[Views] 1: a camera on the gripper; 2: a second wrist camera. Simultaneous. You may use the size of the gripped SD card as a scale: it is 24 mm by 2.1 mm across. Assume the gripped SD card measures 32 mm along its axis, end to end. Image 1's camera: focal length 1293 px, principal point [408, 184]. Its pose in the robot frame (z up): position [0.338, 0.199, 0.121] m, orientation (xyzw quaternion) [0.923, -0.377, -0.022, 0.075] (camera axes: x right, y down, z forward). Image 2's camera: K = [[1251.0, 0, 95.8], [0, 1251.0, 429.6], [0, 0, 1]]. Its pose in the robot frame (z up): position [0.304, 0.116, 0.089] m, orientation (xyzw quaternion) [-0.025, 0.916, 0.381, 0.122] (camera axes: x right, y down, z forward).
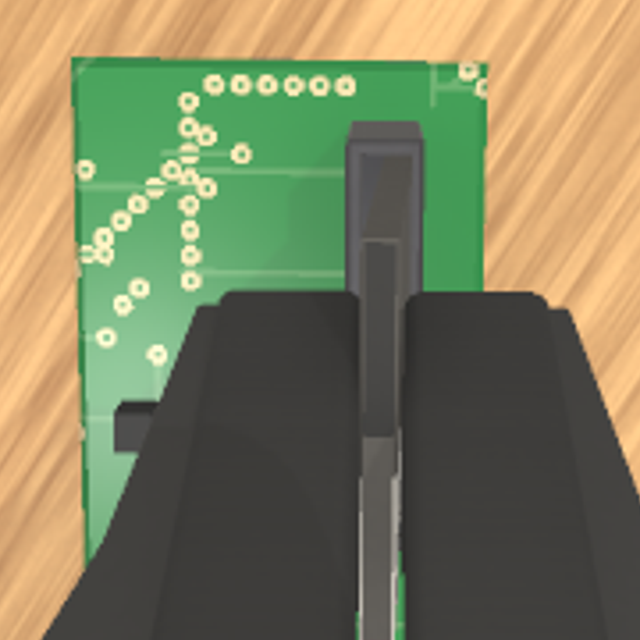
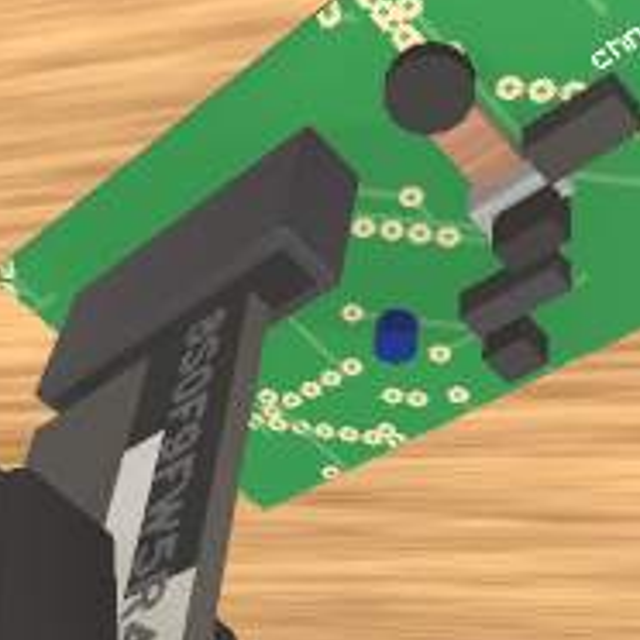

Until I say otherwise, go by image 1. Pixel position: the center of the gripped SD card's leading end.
[396, 302]
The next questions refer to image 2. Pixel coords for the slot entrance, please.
[174, 346]
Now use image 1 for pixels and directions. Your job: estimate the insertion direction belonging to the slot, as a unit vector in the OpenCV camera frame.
[-0.02, -0.16, 0.99]
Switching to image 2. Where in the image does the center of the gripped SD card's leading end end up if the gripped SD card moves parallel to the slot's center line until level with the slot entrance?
[153, 345]
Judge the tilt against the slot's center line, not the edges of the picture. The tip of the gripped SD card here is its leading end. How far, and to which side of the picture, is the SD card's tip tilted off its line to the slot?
2° to the left
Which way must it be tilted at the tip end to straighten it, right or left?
right
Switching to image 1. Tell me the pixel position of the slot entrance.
[383, 308]
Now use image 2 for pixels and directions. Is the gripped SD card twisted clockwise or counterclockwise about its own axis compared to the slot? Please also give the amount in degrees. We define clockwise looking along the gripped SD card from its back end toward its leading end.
0°
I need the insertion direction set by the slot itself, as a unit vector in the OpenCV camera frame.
[0.24, -0.69, 0.68]
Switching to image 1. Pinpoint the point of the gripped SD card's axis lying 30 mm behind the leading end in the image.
[380, 436]
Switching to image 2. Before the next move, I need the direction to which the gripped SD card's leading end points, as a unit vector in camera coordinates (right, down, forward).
[0.21, -0.71, 0.67]
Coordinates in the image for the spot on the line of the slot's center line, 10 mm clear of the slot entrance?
[146, 435]
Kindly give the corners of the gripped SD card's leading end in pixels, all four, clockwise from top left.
[36, 427], [250, 287], [270, 305], [55, 442]
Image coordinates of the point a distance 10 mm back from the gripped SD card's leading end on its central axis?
[119, 466]
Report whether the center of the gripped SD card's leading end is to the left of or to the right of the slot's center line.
Left
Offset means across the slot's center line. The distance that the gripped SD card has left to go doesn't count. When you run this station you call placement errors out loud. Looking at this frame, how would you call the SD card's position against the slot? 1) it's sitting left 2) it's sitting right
1
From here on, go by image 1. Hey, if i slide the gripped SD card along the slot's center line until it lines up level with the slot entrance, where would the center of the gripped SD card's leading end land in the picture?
[396, 293]
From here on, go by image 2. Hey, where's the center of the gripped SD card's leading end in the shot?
[144, 371]
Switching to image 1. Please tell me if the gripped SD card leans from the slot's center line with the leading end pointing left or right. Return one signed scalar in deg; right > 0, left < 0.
2
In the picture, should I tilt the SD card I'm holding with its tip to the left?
Yes
